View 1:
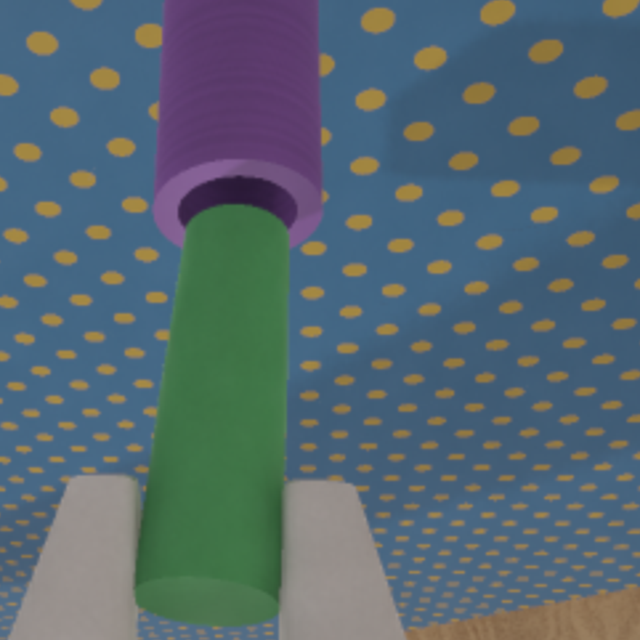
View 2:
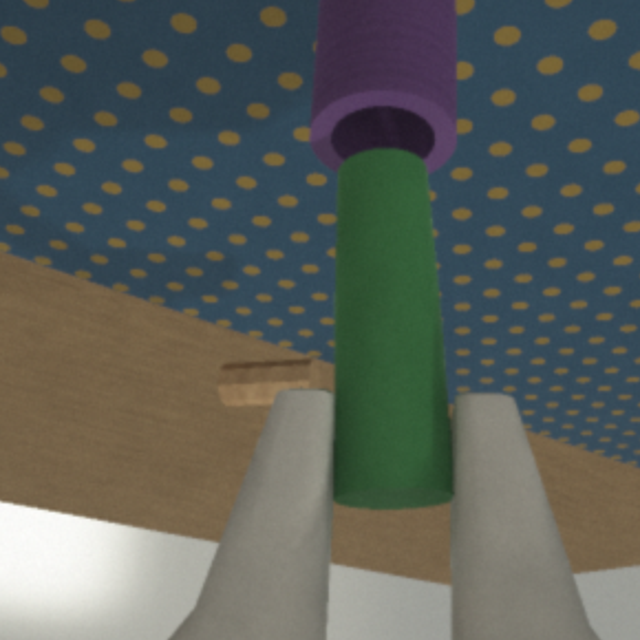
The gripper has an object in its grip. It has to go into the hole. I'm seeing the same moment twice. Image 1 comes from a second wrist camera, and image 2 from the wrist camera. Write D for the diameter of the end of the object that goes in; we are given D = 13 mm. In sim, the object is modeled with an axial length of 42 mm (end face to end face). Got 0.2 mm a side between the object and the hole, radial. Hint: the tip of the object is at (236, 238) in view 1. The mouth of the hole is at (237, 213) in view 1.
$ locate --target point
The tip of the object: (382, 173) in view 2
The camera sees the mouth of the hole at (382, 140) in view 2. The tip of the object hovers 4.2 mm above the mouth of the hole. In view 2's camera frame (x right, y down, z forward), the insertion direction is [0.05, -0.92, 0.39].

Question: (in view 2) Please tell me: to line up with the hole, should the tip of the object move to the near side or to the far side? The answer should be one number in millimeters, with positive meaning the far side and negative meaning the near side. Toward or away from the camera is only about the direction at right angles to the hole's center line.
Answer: -1.2

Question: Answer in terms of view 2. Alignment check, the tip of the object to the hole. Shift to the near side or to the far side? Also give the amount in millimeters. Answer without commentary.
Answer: 1.2 mm to the near side

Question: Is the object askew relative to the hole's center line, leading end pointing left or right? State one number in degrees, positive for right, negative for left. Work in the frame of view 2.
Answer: -4

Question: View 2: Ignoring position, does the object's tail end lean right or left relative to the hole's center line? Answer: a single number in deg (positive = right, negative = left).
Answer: 4

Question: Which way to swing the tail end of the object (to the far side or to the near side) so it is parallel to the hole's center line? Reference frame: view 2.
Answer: near side

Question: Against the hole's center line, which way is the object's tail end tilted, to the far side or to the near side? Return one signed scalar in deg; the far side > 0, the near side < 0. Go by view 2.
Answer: 4
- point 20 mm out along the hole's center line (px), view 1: (234, 371)
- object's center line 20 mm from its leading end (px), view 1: (223, 396)
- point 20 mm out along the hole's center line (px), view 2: (378, 277)
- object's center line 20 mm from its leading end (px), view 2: (387, 318)
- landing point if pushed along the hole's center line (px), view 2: (383, 146)
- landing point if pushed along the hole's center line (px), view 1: (237, 206)
